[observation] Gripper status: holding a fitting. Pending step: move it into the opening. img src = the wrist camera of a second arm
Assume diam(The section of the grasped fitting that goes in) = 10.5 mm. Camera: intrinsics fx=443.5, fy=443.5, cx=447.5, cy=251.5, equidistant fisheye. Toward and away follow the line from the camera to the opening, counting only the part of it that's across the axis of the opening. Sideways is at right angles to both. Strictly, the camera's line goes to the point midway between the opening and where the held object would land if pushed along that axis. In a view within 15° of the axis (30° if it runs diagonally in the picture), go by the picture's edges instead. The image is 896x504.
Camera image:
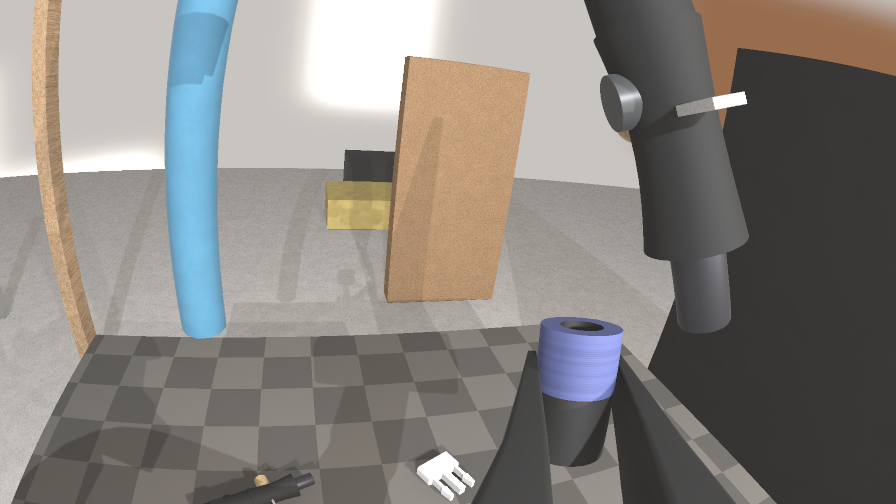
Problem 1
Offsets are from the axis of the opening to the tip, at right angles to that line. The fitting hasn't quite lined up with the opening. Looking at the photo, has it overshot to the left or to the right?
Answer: It has overshot to the right.
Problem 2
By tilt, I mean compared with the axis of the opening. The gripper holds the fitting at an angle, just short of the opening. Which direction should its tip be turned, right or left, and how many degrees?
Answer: Left, 14.3 degrees
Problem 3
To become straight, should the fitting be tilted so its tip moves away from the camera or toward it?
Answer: It should be tilted so its tip moves toward the camera.
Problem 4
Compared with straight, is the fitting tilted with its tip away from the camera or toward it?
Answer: It's tilted with its tip away from the camera.
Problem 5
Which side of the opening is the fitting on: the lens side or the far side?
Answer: the lens side
